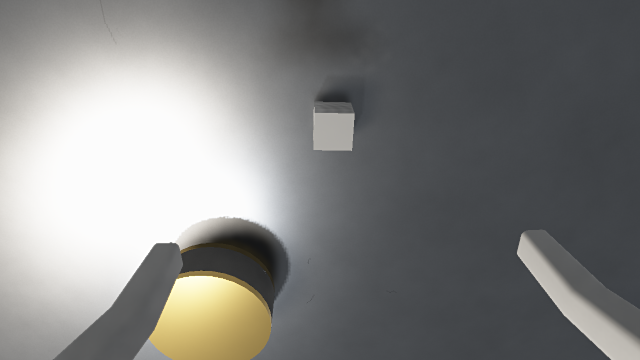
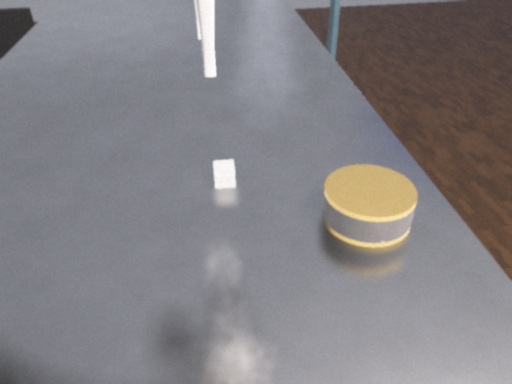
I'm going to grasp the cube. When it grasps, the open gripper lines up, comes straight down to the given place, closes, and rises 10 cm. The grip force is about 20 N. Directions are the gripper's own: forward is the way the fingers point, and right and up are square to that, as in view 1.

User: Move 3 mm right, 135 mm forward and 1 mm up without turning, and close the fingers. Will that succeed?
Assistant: Yes

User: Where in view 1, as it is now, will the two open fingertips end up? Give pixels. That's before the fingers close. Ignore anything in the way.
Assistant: (251, 108) and (416, 103)
